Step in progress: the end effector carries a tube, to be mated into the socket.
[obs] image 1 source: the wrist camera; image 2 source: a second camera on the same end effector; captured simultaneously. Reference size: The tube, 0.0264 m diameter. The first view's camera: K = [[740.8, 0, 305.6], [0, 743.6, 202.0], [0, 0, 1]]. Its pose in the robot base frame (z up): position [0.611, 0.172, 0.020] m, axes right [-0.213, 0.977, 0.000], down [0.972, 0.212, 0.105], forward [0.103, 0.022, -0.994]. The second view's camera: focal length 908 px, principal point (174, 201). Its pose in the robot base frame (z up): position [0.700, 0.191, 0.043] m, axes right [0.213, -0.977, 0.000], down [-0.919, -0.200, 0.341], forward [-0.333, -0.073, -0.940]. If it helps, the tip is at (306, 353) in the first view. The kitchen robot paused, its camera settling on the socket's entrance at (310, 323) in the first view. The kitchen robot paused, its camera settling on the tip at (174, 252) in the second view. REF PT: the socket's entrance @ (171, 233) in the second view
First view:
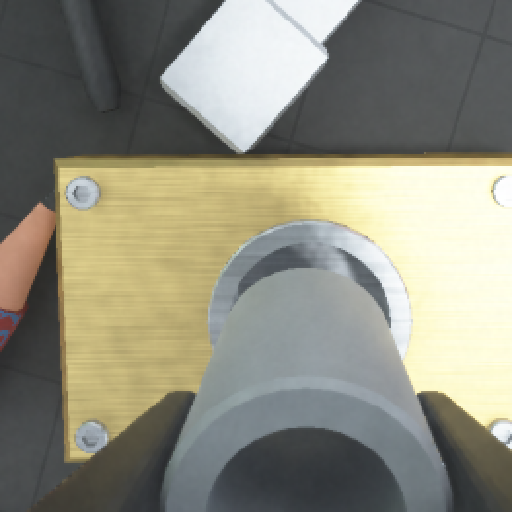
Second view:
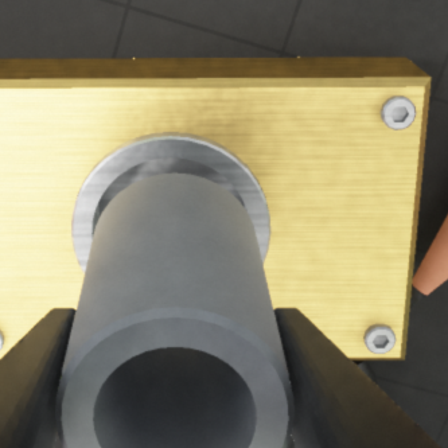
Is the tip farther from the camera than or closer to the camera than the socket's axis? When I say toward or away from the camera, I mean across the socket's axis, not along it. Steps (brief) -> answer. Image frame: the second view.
The second view: tip at (174, 252), socket at (171, 233)
The first view: tip at (306, 353), socket at (310, 323)
Let g be the gap along the axis, d the offset away from the second view's camera, and s the offset to the right in the second view
s ≈ 0.7 mm
In the second view it looks 3.0 mm out along the axis: 0.37 g + 0.93 d - 0.01 s = 3.0
In the first view it looks 4.4 mm out along the axis: 0.26 g - 0.96 d - 0.02 s = 4.4
Solving: g = 11.7 mm, d = -1.4 mm
=> Closer
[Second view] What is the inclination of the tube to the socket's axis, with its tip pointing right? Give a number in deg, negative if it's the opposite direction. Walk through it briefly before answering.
Tip at (174, 252)
30 mm back along its center line: (174, 342)
If it were straight, that would be at (174, 344)
The difference has a component of 0.0 px left
At about 7.84 px/mm, that's 0.0 / 7.84 = 0.0 mm
Its tail end leans asin(0.0 / 30) = 0° that way
=> 0
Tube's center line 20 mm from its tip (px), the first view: (306, 403)
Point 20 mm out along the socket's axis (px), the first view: (310, 361)
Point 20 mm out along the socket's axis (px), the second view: (170, 283)
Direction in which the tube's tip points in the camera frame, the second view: [0.00, -0.33, 0.94]
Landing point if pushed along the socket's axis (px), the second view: (174, 225)
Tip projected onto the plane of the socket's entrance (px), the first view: (306, 331)
